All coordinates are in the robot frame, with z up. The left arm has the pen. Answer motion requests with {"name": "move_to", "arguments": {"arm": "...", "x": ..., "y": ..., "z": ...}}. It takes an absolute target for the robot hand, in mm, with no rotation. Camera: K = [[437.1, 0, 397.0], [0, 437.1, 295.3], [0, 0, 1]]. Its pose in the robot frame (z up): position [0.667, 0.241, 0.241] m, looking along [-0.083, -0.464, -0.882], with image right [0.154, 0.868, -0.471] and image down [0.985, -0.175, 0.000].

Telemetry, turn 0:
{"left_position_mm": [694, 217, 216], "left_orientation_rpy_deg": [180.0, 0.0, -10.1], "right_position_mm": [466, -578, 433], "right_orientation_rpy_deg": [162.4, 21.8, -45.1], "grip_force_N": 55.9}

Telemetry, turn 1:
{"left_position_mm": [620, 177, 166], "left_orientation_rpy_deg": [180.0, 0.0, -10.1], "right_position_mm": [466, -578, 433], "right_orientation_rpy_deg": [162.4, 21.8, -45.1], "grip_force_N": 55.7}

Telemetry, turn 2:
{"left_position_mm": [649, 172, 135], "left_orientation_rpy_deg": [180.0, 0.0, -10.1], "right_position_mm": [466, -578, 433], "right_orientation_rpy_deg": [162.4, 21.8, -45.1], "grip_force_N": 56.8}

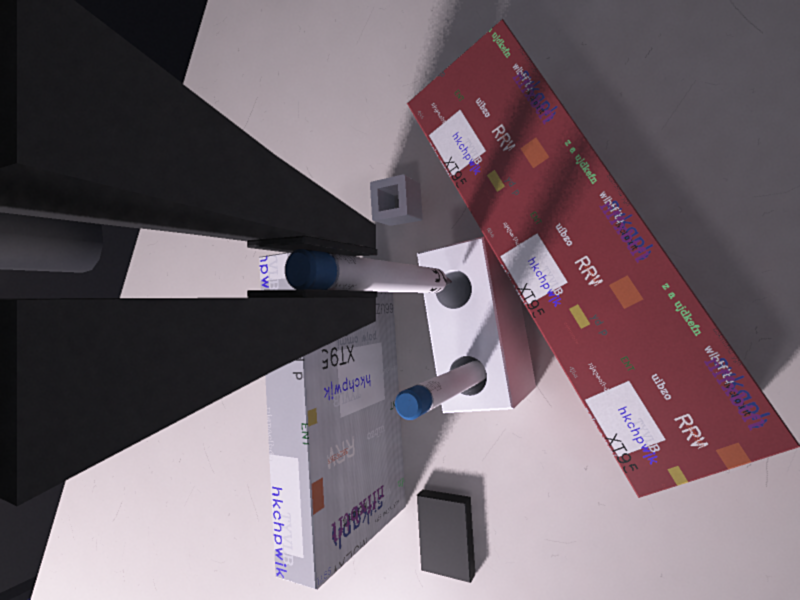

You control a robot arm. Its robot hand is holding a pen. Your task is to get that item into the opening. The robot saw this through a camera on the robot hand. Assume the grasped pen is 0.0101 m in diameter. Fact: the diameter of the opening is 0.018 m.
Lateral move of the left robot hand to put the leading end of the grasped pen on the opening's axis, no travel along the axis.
{"name": "move_to", "arguments": {"arm": "left", "x": 652, "y": 171, "z": 135}}
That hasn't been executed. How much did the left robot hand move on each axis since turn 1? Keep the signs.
[29, -5, -31]
